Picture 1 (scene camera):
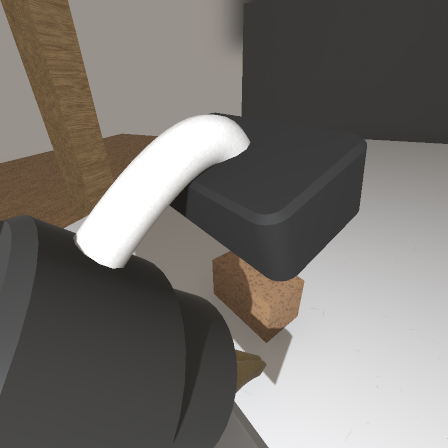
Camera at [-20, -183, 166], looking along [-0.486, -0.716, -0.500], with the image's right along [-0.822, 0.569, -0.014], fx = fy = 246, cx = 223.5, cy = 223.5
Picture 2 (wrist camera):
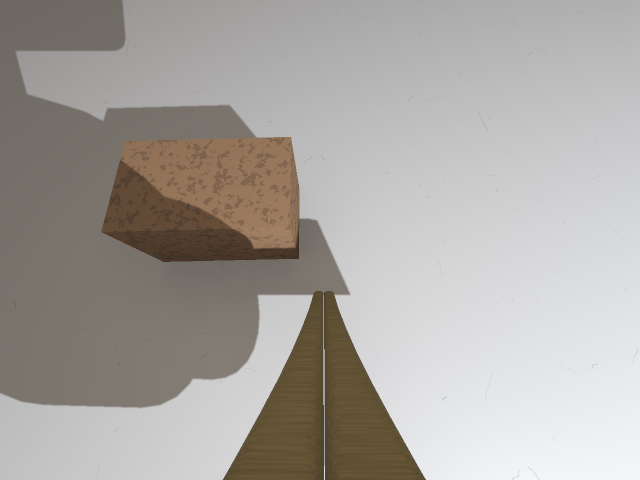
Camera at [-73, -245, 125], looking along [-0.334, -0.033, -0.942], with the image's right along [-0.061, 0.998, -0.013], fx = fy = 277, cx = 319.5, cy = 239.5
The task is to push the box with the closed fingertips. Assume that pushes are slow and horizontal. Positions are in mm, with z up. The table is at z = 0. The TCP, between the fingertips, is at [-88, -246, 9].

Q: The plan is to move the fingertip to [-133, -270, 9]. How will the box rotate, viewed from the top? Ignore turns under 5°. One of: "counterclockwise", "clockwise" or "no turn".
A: counterclockwise
